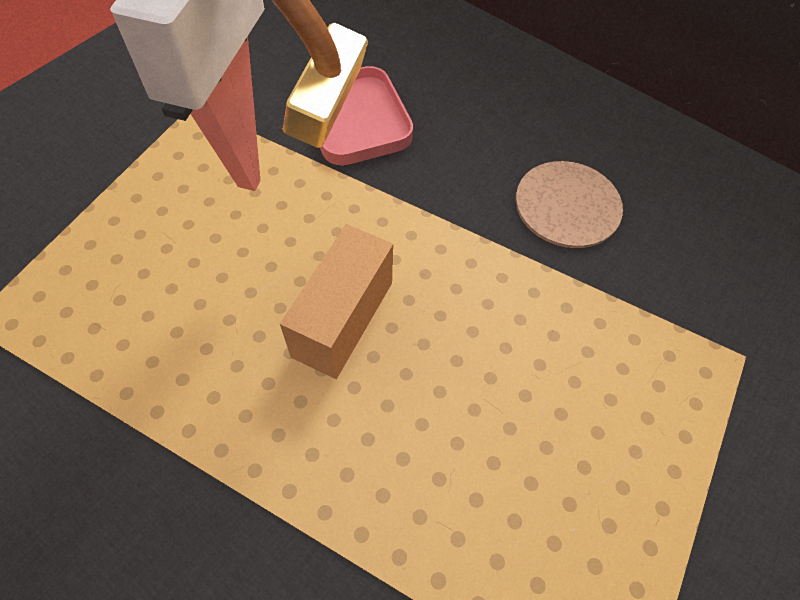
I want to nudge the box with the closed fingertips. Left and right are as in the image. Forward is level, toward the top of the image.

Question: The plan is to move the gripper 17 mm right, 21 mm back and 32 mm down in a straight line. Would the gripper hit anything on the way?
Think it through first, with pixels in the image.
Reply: Path of the gripper's tip: (249, 185) to (277, 236)
Height above the table: 88 mm to 56 mm
Nothing is in the way.
Answer: No.
